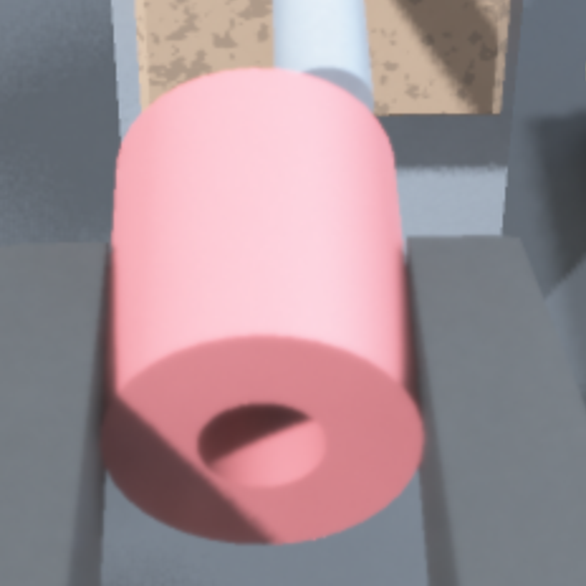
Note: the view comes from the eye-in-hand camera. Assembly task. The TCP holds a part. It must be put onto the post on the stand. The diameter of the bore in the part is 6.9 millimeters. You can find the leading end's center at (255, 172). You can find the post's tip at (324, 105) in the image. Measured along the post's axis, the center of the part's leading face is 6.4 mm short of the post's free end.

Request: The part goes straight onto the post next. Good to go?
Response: No. Shift the part 4.5 mm right. Then guide it straight on.
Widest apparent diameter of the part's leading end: 276 px
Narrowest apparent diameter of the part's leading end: 203 px
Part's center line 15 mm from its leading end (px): (259, 355)
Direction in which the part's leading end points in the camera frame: [0.01, -0.63, 0.78]
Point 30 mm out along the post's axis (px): (347, 467)
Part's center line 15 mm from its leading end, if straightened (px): (258, 349)
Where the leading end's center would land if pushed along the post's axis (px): (254, 107)
